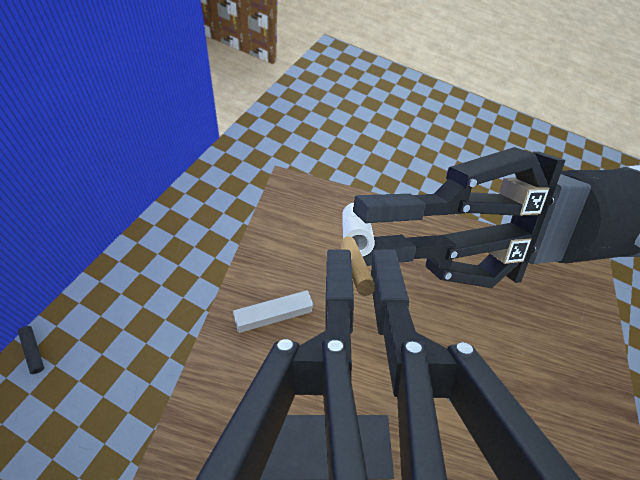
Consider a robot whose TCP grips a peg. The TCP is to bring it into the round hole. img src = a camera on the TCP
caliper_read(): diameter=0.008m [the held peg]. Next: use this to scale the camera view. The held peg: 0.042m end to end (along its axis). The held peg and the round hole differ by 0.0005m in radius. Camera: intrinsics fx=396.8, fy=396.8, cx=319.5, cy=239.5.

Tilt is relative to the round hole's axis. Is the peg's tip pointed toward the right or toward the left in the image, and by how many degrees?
Toward the left, 9.0°

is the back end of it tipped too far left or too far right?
right

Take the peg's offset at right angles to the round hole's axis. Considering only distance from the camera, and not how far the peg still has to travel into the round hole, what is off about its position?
It is too close to the camera

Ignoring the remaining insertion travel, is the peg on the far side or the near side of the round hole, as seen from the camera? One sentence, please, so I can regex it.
It is on the near side.

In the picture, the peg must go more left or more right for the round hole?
More right

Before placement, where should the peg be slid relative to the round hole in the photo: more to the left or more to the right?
It should be slid more to the right.

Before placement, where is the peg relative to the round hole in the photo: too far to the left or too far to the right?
It's too far to the left.
